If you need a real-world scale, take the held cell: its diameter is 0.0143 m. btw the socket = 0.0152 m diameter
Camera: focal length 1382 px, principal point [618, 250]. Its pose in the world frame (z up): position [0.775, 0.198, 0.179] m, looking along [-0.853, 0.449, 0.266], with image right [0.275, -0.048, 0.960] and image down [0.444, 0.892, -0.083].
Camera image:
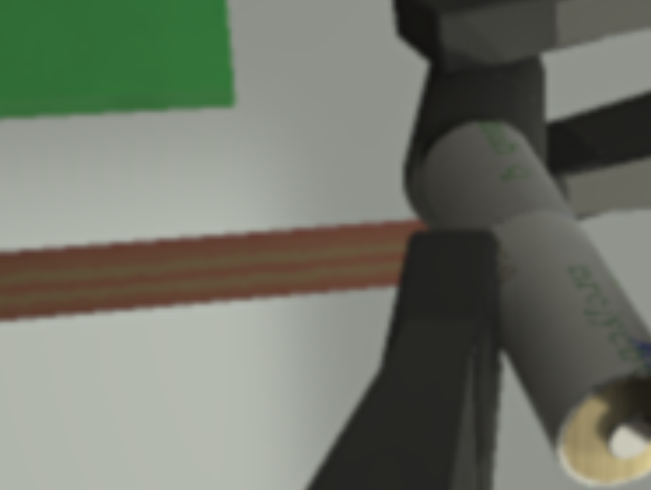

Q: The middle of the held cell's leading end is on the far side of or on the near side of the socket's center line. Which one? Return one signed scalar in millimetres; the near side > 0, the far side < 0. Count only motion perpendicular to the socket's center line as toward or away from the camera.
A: 3

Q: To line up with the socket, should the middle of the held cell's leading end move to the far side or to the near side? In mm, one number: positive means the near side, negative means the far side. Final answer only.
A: -3

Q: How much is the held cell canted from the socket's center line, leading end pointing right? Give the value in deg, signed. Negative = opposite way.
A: -20.3

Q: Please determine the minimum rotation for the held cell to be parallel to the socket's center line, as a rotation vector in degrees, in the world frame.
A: [-2, 20, -7]

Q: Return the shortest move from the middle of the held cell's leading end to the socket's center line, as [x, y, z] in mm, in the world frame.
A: [-0.1, 3.1, -0.6]

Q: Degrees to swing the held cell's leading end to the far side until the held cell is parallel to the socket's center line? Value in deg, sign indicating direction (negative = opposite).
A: 5.2

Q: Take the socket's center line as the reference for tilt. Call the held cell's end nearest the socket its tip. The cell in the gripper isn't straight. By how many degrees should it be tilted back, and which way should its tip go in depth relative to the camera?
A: 5.2°, tip away from the camera

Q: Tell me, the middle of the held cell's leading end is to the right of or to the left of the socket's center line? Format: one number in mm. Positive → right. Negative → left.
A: 0

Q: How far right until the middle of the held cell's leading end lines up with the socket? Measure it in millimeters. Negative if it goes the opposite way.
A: 0

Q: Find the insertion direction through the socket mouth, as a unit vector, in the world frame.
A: [-0.97, 0.00, 0.24]
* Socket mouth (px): [473, 180]
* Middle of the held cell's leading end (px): [476, 171]
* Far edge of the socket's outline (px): [466, 233]
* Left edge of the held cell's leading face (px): [420, 174]
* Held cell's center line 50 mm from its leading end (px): [627, 431]
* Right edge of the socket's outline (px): [532, 188]
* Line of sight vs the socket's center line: 24.1°
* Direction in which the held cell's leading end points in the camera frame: [-0.37, -0.54, 0.76]
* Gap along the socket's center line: 4 mm
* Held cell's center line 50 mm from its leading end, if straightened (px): [448, 391]
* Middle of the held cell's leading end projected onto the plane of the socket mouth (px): [478, 157]
